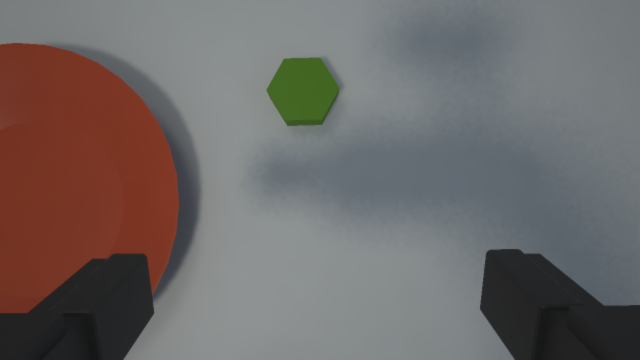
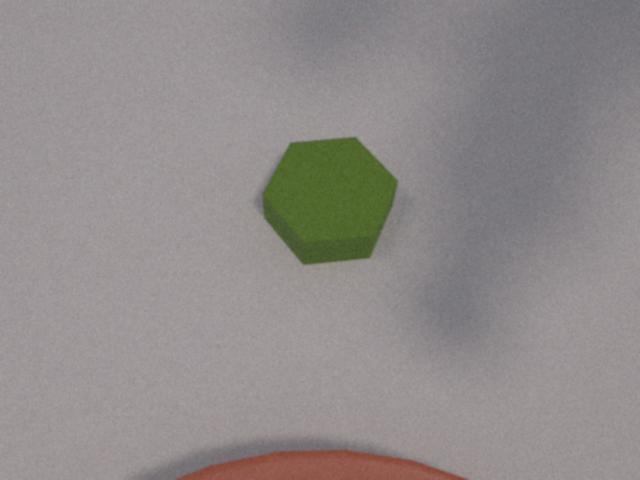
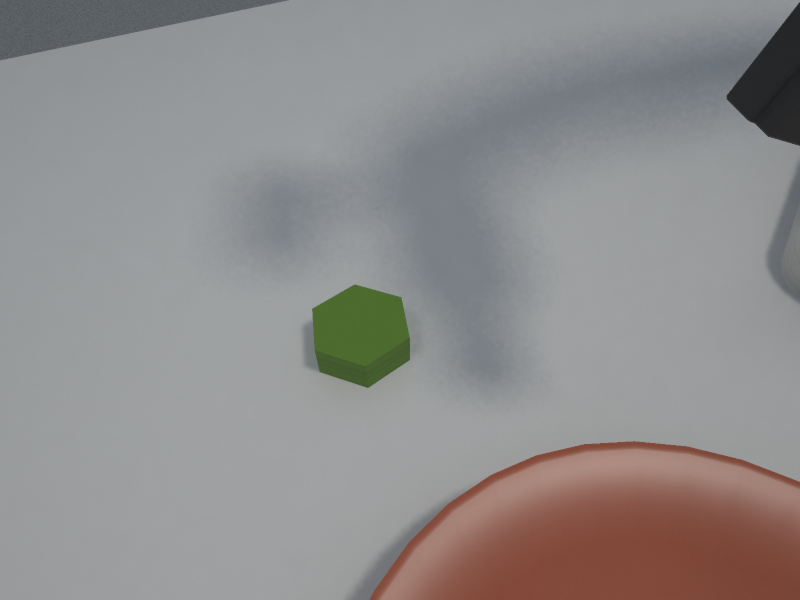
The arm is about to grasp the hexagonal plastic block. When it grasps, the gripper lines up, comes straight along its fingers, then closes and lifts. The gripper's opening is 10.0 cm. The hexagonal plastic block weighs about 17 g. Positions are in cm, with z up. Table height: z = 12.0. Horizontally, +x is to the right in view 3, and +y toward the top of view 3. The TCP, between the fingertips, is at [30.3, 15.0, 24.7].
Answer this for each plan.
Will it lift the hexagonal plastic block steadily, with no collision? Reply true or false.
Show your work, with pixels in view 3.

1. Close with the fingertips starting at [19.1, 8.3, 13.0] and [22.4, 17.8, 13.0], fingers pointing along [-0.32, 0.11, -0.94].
Open fingertips: [306, 432] and [397, 252]
Their height above the table: 1.0 cm
Way in: clear.
The fingers overlap it by 0.9 cm from their tips.
Width at the pads: 3.8 cm
Once gripped, the pads press on it head-on.
Weight: about 17 g
Center of mass: [361, 334]
The pads can hold that.
Answer: true
